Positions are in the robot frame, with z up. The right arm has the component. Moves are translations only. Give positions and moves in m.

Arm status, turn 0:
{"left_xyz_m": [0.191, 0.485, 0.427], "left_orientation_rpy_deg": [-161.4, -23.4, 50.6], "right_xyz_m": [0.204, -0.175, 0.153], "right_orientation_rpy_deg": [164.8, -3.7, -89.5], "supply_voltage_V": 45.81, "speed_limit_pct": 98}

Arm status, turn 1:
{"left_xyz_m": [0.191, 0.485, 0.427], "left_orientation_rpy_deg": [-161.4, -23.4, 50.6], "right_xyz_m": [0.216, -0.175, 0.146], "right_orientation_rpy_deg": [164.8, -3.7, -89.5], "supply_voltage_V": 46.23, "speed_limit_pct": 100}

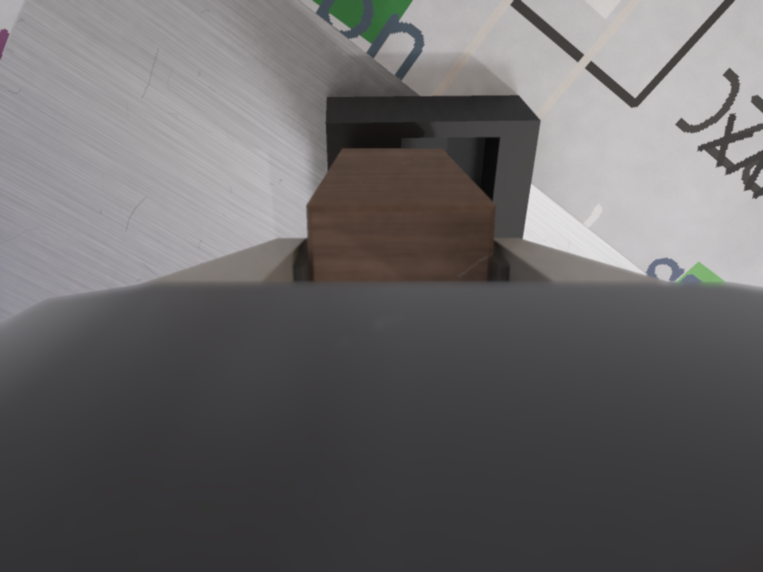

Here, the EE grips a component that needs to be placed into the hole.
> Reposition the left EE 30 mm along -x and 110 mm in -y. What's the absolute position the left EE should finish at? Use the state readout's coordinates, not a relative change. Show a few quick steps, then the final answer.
Now at [0.191, 0.485, 0.427]
Move by [-0.030, -0.110, 0.000]
x: 0.191 - 0.030 = 0.161
y: 0.485 - 0.110 = 0.375
z: 0.427 + 0.000 = 0.427
So: [0.161, 0.375, 0.427]
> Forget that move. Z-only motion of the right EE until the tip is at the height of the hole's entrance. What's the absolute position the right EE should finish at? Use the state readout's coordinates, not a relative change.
[0.216, -0.175, 0.137]
